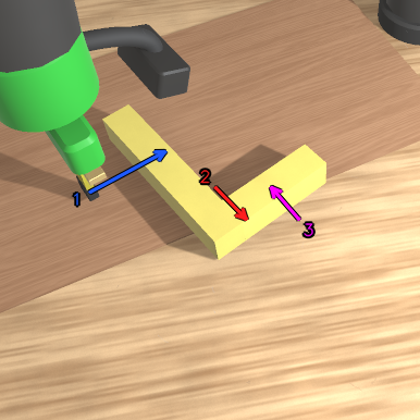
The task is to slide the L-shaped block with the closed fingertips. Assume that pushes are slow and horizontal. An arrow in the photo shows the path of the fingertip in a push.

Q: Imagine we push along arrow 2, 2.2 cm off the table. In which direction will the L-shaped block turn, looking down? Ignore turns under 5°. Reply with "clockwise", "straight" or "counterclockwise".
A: straight
